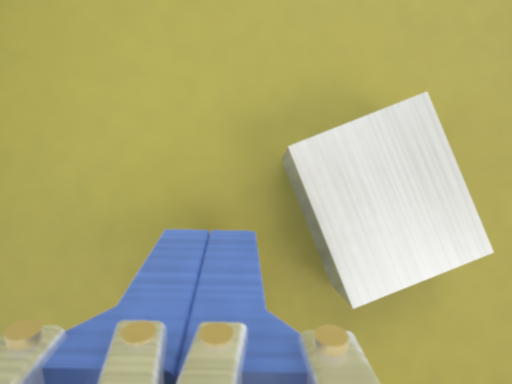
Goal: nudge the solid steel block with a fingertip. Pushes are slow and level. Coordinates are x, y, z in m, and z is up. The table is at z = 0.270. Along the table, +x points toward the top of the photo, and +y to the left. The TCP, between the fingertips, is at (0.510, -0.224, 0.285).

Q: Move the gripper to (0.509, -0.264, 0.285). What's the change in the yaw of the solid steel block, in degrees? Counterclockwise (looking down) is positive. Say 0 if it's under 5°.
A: 44

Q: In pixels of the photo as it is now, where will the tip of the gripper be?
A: (390, 269)

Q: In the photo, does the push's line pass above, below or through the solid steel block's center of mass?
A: Below it

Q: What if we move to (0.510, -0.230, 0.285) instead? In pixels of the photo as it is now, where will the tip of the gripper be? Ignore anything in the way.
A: (239, 268)
